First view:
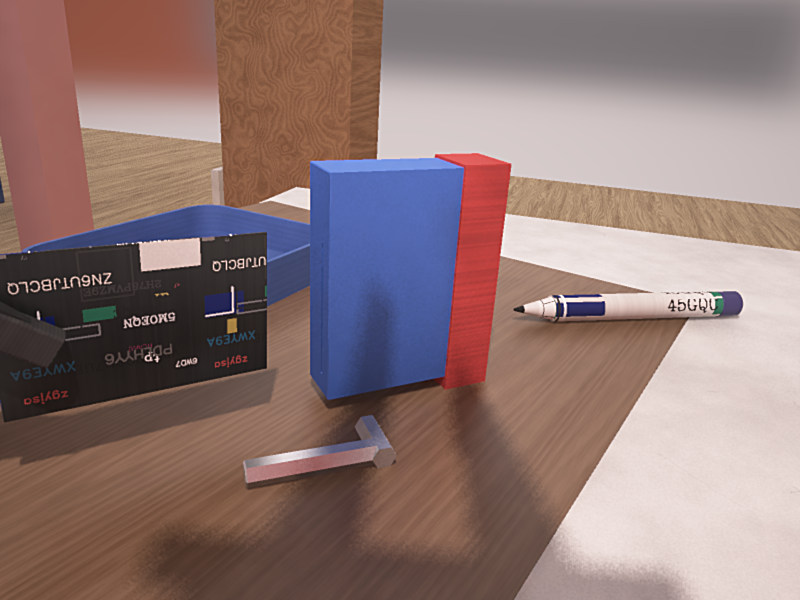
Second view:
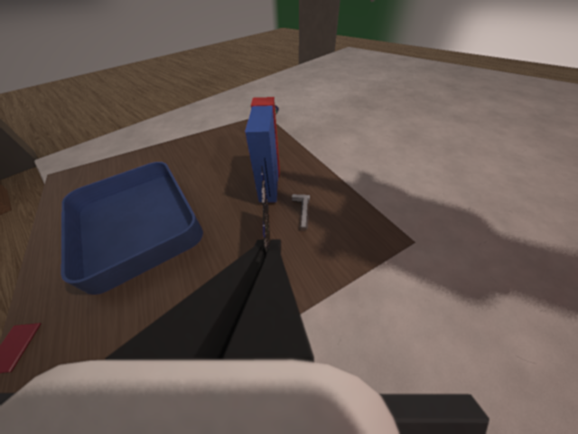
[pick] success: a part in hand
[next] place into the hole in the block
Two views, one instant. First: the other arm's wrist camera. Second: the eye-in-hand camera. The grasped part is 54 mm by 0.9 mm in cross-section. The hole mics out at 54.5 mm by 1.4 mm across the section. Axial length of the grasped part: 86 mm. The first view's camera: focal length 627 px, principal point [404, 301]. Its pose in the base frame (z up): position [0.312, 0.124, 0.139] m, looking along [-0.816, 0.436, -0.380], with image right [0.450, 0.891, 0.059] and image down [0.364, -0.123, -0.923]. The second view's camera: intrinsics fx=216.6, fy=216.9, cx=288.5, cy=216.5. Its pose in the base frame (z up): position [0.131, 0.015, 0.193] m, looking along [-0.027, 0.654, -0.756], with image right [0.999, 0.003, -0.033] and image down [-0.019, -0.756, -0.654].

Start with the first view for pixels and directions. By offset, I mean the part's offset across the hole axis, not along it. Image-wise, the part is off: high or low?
High

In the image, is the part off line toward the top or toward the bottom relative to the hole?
Toward the top

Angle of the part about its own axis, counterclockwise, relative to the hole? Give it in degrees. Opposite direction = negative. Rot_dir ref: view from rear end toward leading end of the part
0

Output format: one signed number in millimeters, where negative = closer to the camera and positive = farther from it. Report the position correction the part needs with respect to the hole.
2.3

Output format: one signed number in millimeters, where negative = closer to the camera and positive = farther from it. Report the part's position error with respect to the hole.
-2.3

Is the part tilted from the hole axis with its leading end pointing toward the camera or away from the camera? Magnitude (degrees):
Away, 6 degrees

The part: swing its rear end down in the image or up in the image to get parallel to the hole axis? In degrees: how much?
Up, 1 degree

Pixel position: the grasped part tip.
[266, 302]

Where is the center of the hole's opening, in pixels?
[321, 310]

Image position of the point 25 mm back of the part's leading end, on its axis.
[198, 313]

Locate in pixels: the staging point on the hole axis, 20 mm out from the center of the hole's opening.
[271, 317]

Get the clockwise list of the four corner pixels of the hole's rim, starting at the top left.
[321, 245], [323, 246], [322, 371], [320, 370]

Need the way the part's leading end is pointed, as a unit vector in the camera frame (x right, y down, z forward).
[0.84, -0.14, 0.53]

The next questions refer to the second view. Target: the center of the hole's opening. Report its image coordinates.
[267, 179]

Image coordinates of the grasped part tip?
[265, 188]

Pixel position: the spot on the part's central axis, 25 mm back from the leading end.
[266, 205]

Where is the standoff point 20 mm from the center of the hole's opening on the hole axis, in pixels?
[266, 191]

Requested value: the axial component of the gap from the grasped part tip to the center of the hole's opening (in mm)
21.4 mm

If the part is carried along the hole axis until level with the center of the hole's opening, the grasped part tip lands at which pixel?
[266, 174]

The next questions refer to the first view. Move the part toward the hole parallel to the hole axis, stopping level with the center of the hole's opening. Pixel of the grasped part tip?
[321, 295]

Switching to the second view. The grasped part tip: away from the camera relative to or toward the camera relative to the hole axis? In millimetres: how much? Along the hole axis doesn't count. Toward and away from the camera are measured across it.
Toward, 6.0 mm
